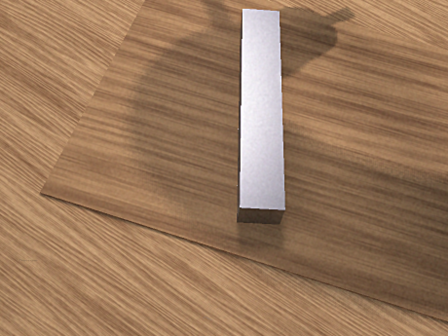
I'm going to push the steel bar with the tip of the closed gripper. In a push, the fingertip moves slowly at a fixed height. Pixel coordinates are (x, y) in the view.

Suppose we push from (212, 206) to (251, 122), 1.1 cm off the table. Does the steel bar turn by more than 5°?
Yes
